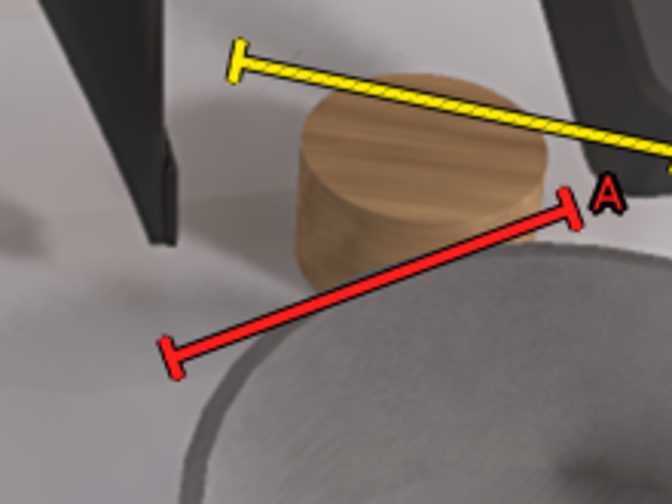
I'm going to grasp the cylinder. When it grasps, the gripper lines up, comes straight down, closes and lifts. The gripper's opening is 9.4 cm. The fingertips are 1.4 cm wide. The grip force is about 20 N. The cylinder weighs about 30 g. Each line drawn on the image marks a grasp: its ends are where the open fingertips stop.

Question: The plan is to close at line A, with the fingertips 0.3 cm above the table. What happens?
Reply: It's held firmly, and lifts cleanly.
